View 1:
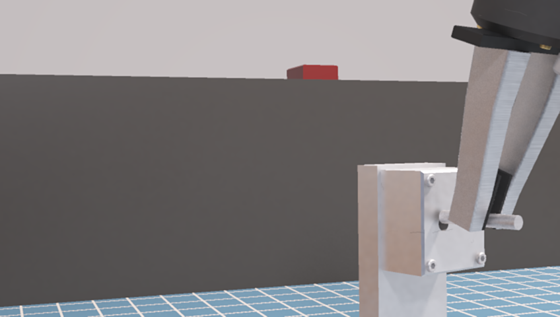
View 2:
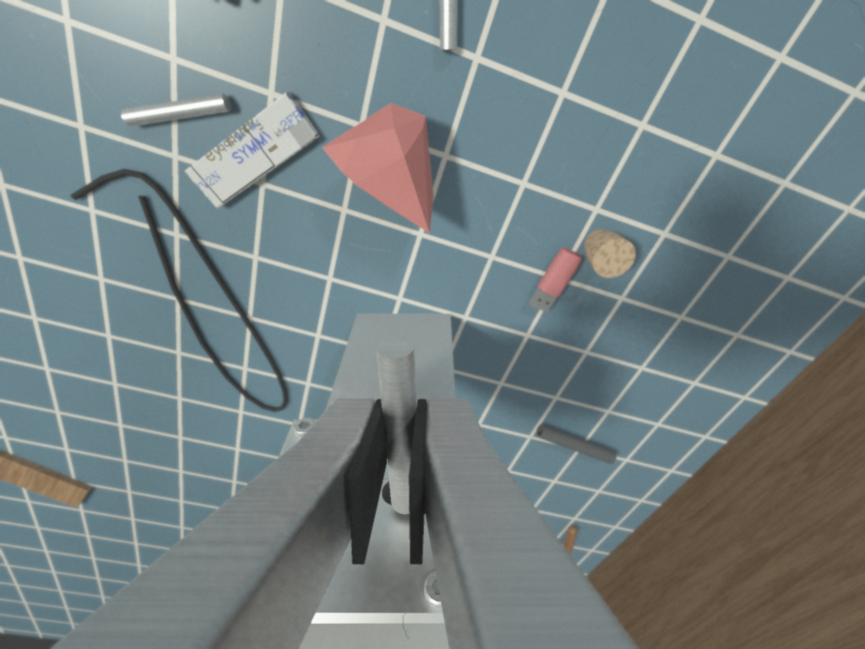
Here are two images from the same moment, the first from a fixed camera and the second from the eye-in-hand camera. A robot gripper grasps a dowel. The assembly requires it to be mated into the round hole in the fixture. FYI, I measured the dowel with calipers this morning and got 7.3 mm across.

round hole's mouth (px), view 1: [443, 223]
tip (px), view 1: [443, 216]
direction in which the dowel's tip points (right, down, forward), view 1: [-0.61, 0.00, 0.79]
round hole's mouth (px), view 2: [397, 491]
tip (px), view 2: [405, 500]
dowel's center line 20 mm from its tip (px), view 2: [402, 447]
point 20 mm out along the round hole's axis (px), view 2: [392, 440]
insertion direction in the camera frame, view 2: [0.00, 0.84, 0.54]
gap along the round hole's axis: 2.2 mm
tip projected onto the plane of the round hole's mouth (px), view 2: [406, 506]
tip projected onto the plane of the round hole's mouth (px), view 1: [440, 216]
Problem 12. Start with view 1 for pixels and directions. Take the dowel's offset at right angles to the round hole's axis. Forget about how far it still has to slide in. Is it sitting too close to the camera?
Yes
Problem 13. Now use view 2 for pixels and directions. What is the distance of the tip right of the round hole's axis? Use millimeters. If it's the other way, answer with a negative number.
+2.0
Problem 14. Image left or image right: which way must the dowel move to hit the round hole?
Image left
